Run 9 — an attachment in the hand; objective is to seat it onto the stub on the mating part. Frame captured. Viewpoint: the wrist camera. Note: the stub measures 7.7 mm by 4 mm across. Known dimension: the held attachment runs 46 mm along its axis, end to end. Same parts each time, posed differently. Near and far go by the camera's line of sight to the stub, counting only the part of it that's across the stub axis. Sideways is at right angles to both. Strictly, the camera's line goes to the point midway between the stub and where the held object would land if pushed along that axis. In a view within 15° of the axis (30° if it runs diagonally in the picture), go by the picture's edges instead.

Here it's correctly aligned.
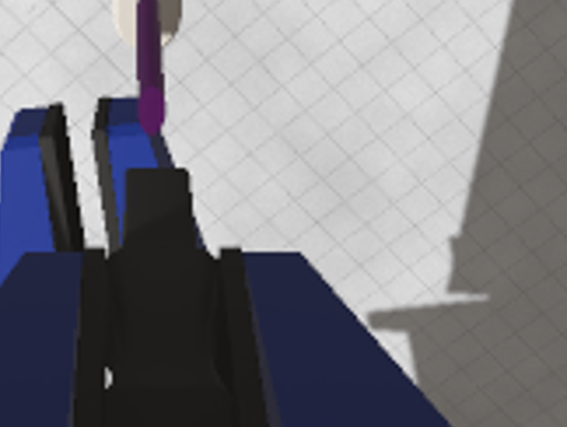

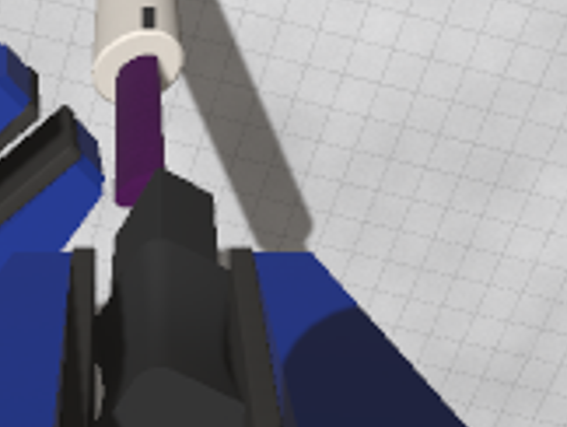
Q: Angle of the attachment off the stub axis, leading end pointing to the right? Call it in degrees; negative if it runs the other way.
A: 1.4
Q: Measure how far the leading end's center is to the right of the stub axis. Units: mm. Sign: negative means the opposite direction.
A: 3
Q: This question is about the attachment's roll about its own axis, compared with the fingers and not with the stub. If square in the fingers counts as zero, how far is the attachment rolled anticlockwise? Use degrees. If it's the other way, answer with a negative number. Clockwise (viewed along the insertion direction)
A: -28.6
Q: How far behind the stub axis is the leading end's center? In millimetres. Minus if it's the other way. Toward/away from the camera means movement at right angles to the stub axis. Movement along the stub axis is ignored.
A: -2
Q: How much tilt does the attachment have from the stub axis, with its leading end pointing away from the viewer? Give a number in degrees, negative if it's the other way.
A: 2.2
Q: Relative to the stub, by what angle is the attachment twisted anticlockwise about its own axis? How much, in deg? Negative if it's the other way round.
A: 28.9
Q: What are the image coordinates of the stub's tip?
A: (140, 190)
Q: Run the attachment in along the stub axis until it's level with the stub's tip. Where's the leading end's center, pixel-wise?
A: (161, 177)
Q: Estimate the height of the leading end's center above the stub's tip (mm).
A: 10 mm

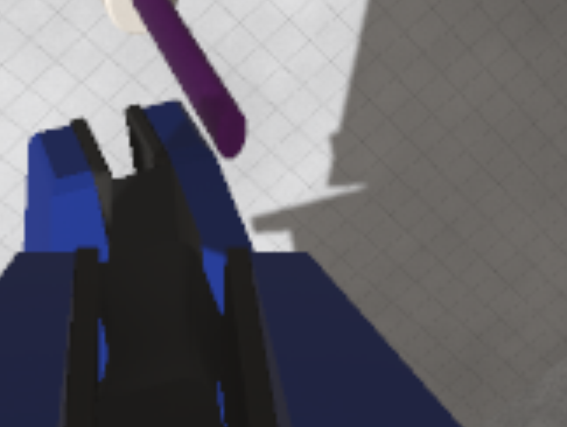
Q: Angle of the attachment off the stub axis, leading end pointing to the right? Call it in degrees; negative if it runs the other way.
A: 10.5
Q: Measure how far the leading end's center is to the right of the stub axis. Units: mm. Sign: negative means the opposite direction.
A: -13
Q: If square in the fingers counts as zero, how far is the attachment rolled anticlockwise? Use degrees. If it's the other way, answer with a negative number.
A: 19.5
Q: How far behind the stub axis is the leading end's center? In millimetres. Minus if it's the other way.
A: 2
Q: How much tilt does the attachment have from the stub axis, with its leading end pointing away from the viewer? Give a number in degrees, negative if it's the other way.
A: 13.4
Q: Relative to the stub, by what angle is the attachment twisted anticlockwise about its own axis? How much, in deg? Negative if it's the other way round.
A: 19.5
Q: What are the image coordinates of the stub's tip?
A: (231, 134)
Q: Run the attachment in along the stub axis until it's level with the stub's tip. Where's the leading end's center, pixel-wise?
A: (147, 191)
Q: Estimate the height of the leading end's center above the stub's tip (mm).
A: 4 mm

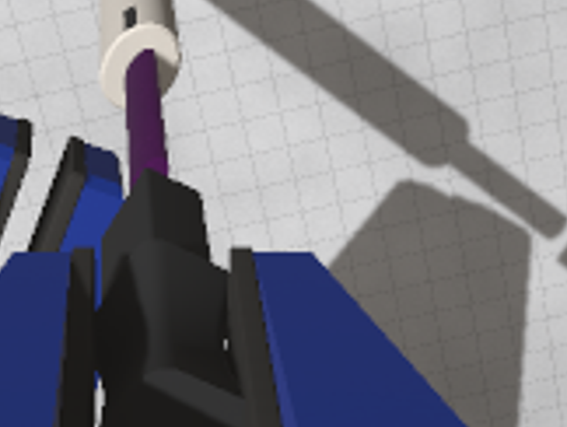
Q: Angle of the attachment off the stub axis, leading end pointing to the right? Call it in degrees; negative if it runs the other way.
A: 0.0
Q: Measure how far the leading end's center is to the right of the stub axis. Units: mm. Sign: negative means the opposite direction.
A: 0
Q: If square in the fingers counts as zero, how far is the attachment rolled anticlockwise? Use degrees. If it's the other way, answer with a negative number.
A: -28.6
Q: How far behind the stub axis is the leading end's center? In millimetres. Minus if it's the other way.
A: 0
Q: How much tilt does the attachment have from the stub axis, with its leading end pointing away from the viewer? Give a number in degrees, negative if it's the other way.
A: 0.0
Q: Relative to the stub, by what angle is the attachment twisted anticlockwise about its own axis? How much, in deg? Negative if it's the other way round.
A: 0.0
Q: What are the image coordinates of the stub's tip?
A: (149, 181)
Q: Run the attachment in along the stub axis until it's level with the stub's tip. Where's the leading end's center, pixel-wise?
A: (148, 182)
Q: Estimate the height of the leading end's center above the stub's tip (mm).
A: 9 mm

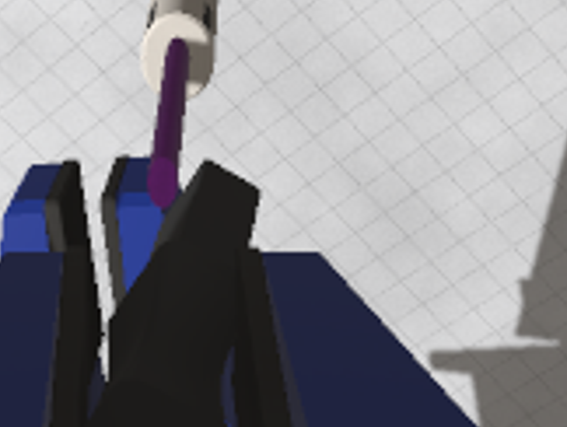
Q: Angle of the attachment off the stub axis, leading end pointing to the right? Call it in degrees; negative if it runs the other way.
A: 6.5
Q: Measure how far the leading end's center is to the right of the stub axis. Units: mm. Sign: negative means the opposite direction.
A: 6
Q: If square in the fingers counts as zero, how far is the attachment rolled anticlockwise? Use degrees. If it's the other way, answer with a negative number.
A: -28.2
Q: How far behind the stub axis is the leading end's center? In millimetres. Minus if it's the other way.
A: -4
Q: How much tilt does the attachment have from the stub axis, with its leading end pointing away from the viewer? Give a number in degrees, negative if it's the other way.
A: -0.7
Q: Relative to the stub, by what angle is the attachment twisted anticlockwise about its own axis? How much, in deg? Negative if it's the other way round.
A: -28.3
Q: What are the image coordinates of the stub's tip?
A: (162, 182)
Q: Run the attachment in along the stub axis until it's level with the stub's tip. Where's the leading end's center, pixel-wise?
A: (213, 161)
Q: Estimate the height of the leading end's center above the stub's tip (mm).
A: 12 mm
